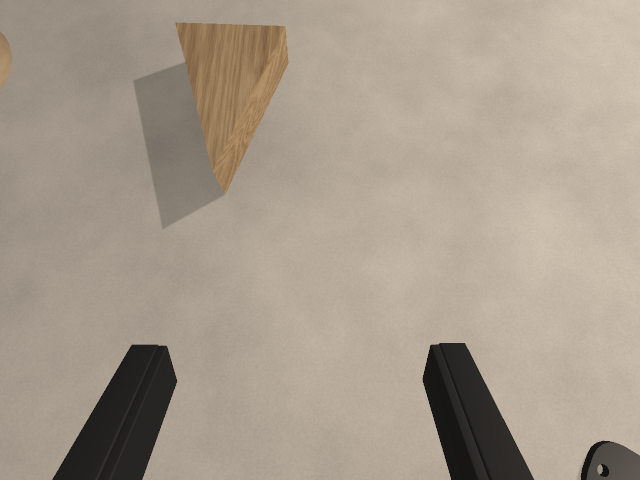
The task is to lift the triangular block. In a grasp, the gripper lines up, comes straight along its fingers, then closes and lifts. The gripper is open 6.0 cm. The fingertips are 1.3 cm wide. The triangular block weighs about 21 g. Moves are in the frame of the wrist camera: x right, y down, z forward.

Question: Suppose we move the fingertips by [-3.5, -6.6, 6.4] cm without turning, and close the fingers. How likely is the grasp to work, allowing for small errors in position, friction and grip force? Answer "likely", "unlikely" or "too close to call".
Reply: likely

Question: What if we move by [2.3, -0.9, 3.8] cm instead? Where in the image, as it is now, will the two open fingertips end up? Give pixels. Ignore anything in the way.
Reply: [286, 300] and [462, 299]

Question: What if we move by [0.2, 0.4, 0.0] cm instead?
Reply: [180, 378] and [431, 377]

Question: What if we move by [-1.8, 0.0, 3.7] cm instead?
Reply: [162, 327] and [341, 326]

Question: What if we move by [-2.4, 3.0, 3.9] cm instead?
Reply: [146, 413] and [322, 411]

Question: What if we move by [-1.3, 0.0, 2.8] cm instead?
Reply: [167, 333] and [360, 332]

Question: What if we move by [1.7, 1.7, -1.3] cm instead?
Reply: [231, 466] and [525, 463]

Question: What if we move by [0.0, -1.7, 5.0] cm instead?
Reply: [225, 272] and [388, 272]
